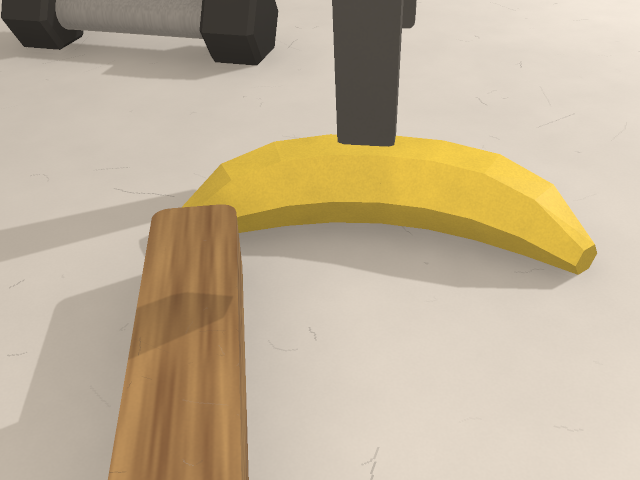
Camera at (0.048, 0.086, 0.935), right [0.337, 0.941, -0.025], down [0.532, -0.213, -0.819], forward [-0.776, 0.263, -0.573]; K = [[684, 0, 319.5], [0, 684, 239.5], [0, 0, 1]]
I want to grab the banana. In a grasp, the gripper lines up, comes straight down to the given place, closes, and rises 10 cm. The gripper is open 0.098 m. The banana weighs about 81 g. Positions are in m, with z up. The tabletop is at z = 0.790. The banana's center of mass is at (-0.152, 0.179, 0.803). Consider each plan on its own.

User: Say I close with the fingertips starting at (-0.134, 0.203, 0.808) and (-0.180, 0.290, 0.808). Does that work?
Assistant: No.

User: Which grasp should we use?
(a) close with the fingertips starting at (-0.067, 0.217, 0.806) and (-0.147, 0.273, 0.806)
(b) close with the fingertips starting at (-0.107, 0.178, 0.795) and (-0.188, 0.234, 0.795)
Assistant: (b)

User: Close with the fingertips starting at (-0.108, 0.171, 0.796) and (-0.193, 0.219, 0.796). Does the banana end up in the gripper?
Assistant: Yes

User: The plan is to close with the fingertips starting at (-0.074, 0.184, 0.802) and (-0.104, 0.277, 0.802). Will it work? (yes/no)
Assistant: no

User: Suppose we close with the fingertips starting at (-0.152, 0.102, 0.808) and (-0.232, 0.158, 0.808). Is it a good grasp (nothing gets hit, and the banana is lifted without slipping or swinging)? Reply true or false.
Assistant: false
